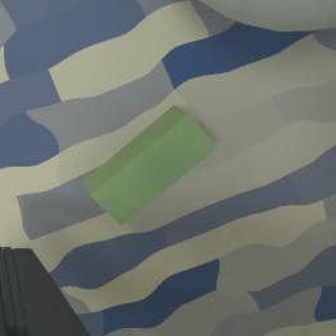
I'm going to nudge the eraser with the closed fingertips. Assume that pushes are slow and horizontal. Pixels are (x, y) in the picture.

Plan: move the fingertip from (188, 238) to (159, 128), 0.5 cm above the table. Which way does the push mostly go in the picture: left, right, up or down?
up

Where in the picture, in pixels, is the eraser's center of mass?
(147, 165)

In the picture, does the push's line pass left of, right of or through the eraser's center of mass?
Right of it

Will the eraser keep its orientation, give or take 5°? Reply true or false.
false
